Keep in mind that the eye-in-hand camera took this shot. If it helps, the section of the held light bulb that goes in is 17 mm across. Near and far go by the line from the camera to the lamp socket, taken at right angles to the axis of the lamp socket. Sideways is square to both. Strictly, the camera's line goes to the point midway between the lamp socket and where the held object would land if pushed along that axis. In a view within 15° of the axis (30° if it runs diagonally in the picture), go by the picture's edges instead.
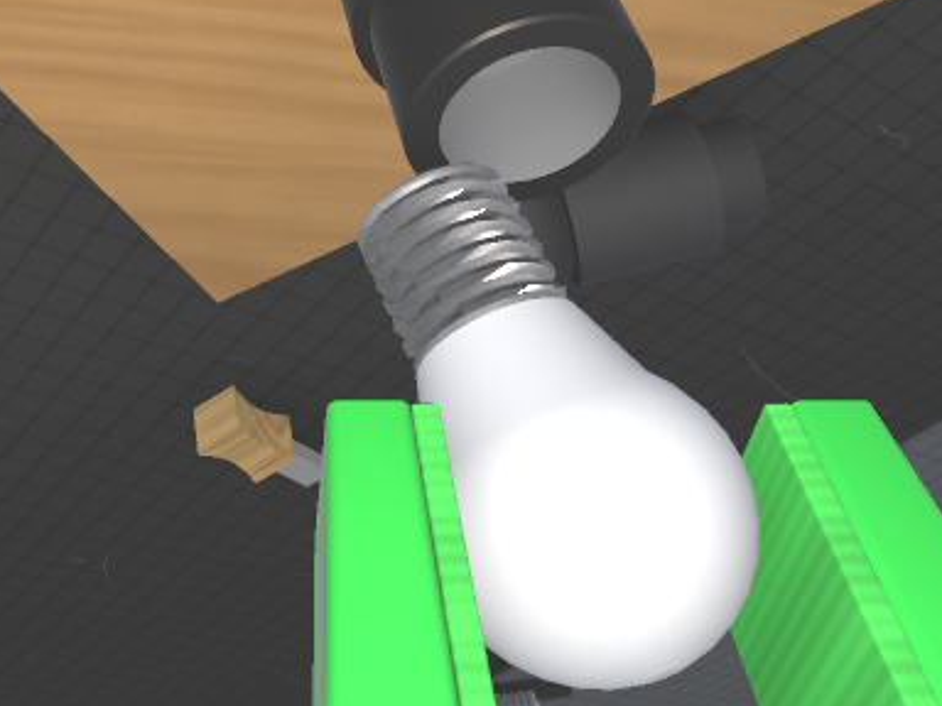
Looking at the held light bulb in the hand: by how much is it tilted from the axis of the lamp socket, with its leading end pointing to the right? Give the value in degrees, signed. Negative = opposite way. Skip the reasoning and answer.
-8

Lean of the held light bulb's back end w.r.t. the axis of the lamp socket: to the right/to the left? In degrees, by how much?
Right, 8°

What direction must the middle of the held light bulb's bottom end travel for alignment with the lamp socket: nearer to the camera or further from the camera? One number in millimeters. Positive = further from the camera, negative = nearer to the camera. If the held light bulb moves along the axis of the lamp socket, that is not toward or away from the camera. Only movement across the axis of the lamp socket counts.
-6

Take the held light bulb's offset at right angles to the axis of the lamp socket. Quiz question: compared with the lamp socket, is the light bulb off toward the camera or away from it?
Away from it

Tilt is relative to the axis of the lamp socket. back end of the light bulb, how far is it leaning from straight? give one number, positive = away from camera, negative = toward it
+12°

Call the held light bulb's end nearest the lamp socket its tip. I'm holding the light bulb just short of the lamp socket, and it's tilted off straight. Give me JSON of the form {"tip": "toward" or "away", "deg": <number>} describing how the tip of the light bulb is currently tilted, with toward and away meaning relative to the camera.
{"tip": "toward", "deg": 12}

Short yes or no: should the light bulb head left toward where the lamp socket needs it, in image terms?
No
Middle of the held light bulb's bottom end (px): [428, 210]
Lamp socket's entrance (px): [529, 118]
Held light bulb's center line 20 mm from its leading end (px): [510, 373]
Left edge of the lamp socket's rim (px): [441, 149]
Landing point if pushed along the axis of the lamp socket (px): [423, 194]
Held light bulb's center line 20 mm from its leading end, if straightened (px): [475, 365]
